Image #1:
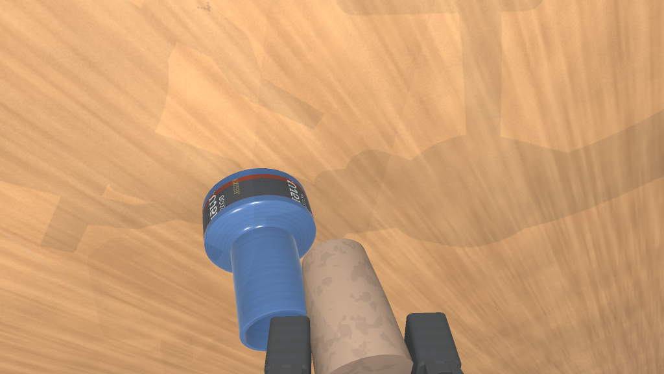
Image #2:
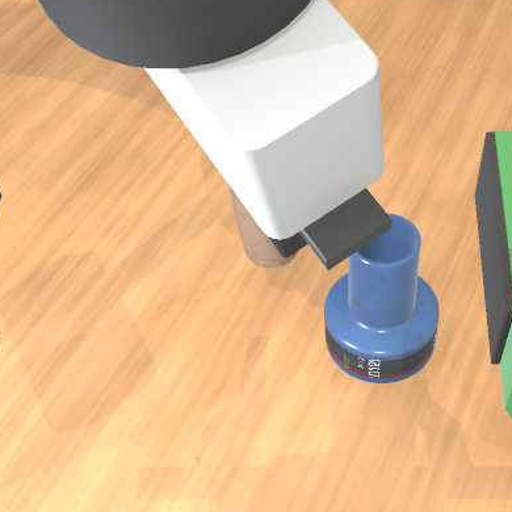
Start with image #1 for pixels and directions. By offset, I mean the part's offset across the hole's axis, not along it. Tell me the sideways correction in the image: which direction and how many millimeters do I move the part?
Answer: Left, 23.4 mm

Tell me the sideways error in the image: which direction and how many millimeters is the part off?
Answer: Right, 23.4 mm

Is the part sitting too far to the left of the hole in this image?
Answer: No

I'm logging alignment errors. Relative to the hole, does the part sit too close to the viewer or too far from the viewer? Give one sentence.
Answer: It sits too close to the viewer.

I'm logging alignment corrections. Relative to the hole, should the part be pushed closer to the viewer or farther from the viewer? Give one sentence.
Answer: It should be pushed farther from the viewer.

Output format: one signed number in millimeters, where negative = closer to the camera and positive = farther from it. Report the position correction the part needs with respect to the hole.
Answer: 36.0

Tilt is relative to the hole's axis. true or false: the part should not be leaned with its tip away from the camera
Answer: true

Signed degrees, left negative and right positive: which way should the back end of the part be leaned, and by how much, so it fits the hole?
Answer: +2.2°
